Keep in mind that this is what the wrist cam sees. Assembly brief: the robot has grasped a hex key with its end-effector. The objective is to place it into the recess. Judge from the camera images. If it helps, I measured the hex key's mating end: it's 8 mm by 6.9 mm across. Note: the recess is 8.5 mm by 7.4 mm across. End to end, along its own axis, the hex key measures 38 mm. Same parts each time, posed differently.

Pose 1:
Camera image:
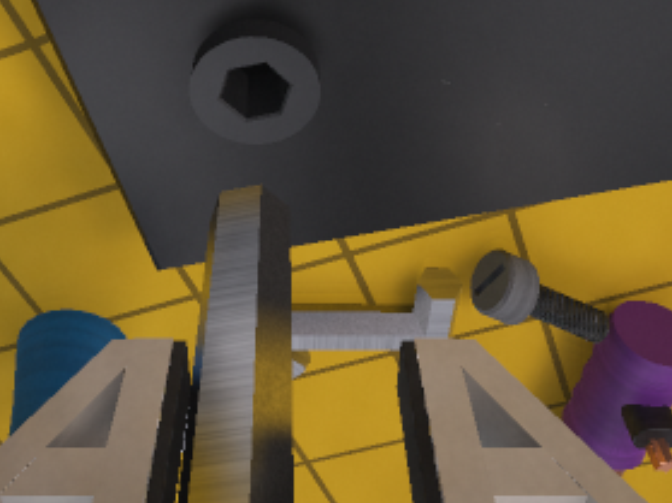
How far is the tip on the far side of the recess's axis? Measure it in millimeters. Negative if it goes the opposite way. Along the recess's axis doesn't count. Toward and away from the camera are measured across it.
0.1
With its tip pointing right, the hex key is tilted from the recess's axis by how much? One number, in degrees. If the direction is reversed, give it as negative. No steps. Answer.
0.1
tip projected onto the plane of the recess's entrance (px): (255, 93)

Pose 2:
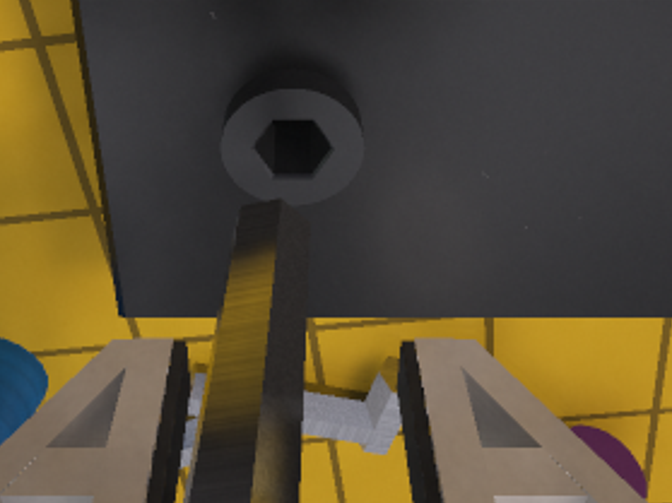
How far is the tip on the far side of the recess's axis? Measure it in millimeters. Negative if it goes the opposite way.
1.7
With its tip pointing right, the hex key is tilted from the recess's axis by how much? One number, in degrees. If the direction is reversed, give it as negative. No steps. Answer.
2.7
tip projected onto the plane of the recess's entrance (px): (273, 161)

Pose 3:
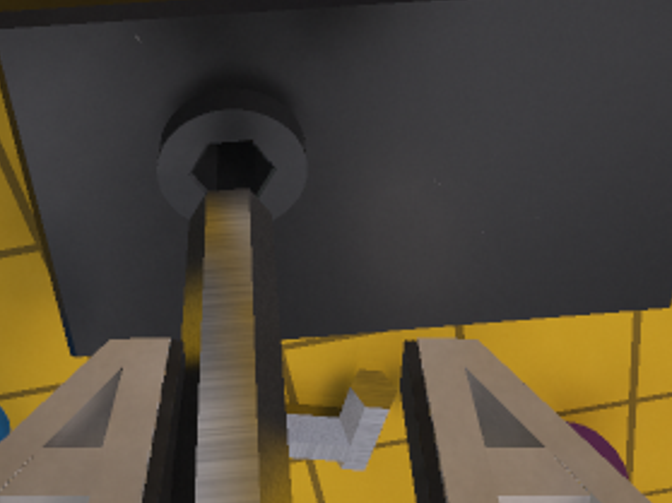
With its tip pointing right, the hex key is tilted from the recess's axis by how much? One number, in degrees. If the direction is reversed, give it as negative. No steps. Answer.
-0.8
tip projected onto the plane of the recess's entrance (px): (231, 172)

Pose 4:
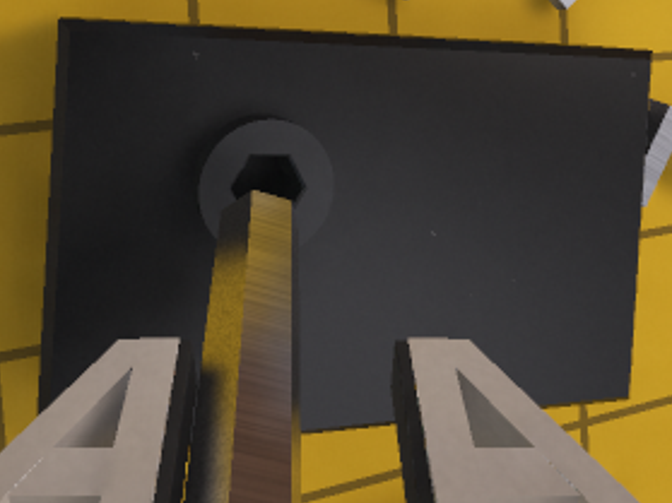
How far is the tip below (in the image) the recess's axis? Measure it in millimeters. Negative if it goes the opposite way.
0.1
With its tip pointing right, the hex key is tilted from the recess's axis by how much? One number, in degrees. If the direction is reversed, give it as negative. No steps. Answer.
14.6
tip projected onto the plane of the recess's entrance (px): (237, 191)

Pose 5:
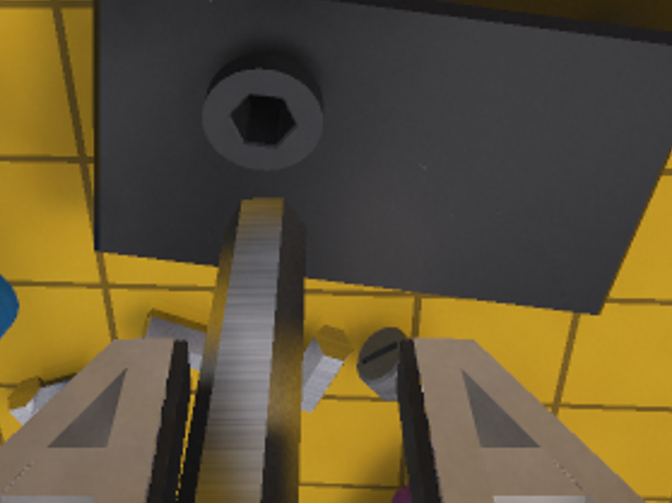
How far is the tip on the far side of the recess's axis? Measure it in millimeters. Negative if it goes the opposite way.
-4.6
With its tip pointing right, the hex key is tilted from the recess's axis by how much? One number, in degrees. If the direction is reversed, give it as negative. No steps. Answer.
-0.5
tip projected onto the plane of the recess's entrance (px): (281, 93)

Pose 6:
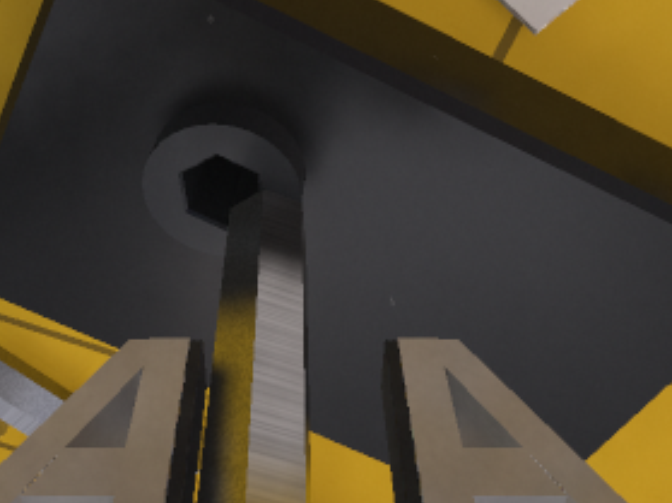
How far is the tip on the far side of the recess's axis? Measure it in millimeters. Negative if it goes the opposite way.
1.1
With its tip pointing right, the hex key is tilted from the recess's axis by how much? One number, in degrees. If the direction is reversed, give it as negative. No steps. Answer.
-6.1
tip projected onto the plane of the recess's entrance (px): (269, 214)

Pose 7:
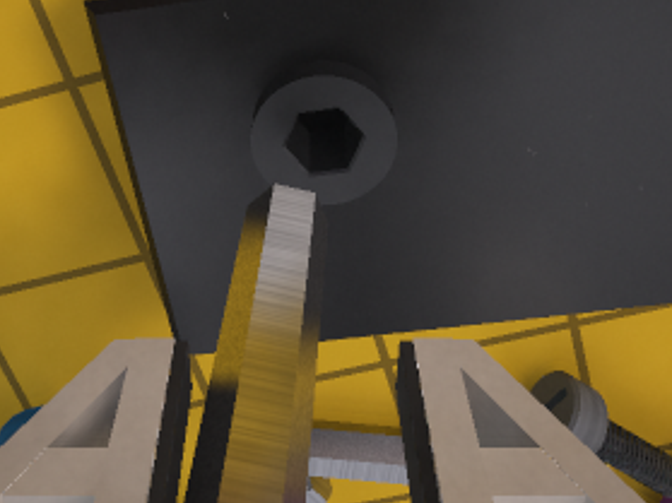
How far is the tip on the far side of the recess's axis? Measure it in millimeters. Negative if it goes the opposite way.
2.4
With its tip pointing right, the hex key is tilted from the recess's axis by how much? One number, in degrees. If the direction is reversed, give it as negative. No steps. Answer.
4.7
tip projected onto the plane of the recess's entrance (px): (290, 161)

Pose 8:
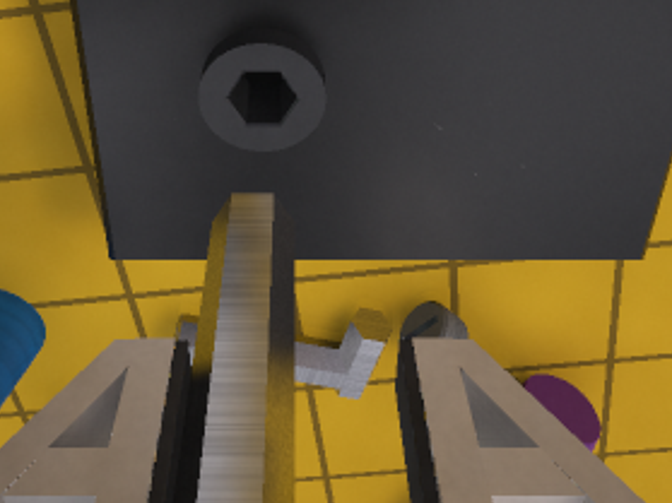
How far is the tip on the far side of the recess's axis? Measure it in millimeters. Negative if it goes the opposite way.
0.0
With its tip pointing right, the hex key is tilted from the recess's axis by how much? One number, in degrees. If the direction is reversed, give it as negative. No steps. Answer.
0.0
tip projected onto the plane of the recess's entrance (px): (262, 99)
